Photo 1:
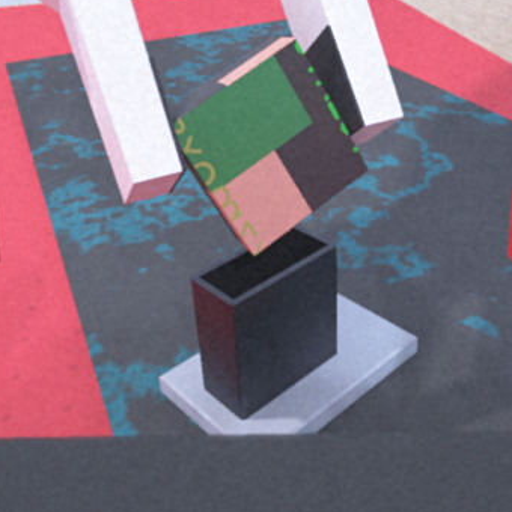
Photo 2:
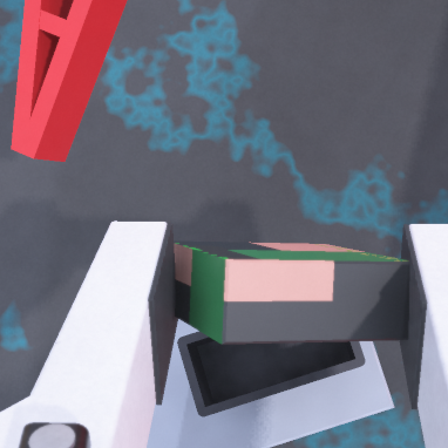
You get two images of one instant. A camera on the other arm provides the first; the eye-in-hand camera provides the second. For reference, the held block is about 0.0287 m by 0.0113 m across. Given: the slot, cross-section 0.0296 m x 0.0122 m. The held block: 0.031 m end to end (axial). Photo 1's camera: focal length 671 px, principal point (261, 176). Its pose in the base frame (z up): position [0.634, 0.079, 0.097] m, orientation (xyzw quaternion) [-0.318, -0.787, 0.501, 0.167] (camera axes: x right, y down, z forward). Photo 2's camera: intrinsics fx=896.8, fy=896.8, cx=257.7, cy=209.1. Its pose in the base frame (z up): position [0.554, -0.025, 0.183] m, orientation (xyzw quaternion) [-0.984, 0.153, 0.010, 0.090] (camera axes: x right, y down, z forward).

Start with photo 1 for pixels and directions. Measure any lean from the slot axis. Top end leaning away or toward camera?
away

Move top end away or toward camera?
toward

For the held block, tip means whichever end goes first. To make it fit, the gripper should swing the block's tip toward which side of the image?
Left

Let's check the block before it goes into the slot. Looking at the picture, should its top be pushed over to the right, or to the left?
Right

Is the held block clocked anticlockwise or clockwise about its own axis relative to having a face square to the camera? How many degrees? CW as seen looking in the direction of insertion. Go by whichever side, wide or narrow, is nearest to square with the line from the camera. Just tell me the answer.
Anticlockwise, 12 degrees

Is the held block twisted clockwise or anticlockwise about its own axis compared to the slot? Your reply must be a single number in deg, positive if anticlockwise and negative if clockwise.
-18

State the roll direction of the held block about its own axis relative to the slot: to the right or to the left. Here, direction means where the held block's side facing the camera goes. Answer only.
Left

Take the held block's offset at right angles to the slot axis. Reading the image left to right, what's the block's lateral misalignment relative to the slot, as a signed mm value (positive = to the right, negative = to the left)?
+8.4 mm

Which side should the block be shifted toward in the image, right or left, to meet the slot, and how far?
Left, 8.4 mm

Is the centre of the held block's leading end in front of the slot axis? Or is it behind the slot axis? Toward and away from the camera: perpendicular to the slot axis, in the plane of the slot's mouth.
In front

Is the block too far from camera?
No
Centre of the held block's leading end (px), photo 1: (301, 205)
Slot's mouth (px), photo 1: (265, 260)
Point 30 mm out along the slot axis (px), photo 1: (258, 140)
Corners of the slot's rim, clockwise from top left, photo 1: (198, 276), (292, 226), (329, 244), (233, 299)
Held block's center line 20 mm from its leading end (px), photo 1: (252, 126)
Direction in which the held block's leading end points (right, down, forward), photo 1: [0.50, 0.79, 0.36]
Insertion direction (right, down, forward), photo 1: [0.06, 0.90, 0.44]
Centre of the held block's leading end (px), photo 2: (245, 275)
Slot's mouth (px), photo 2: (270, 351)
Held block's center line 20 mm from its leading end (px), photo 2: (292, 291)
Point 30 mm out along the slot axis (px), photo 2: (264, 348)
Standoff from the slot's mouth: 19.3 mm
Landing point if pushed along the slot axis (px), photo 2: (252, 285)
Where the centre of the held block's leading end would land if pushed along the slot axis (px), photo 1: (304, 283)

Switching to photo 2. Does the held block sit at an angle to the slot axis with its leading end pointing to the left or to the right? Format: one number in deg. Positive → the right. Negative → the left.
-23

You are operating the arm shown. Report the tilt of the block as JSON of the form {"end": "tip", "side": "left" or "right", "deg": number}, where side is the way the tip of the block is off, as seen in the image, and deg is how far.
{"end": "tip", "side": "left", "deg": 23}
